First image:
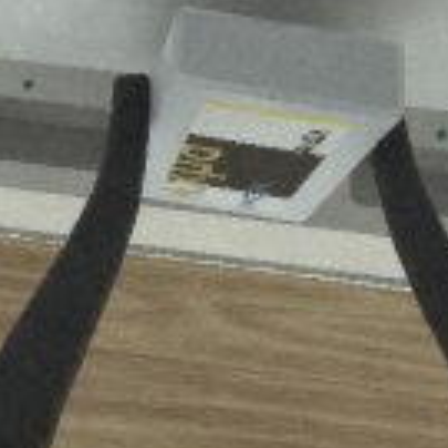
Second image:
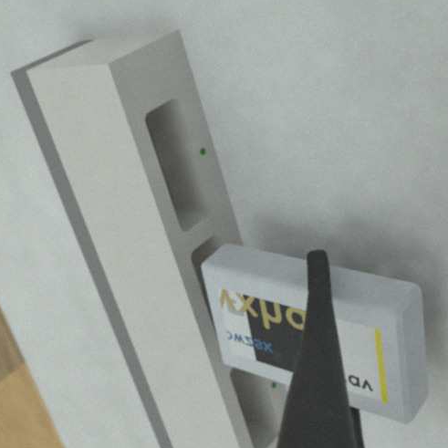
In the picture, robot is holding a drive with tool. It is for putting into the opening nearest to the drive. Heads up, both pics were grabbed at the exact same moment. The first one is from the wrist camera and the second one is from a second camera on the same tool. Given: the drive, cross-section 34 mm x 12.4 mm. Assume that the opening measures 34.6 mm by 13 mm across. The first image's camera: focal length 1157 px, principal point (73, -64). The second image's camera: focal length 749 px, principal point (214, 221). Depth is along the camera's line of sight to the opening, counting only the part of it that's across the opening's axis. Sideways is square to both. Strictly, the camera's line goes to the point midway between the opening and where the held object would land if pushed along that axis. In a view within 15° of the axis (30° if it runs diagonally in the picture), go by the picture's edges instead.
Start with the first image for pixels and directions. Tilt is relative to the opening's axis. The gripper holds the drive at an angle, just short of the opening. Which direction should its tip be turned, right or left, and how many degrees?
Right, 5 degrees
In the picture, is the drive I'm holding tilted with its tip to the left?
Yes
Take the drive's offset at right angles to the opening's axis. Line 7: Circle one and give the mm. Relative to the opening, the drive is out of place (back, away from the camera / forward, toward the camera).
Forward, toward the camera, 7 mm
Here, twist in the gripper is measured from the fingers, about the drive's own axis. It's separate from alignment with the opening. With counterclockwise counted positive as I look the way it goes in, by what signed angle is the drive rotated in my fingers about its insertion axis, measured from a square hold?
-2°
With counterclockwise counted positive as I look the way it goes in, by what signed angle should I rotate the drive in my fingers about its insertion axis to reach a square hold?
2°
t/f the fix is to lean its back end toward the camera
true
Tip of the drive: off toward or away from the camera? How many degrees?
Toward, 5°
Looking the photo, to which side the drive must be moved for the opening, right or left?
Right
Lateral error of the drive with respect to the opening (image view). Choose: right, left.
Left
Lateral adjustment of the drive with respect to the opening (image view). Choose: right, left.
Right
